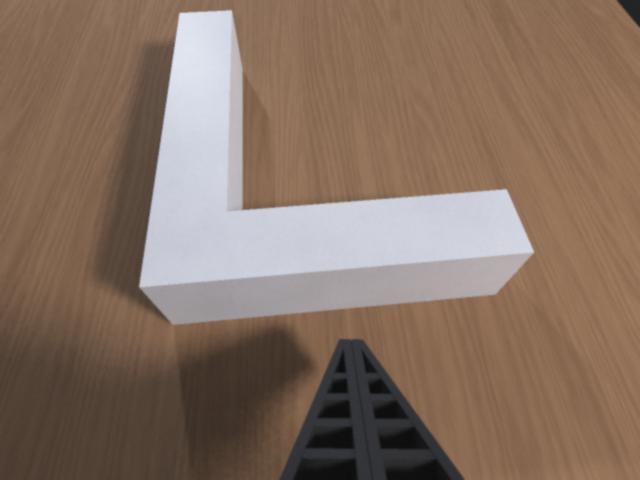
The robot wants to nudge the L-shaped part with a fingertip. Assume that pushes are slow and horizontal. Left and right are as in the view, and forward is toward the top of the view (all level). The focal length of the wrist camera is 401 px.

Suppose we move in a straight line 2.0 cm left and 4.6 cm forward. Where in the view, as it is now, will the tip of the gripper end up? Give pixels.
[294, 239]

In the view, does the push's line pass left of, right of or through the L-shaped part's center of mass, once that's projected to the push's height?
Through it

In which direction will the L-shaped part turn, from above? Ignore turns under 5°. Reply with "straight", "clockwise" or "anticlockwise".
straight
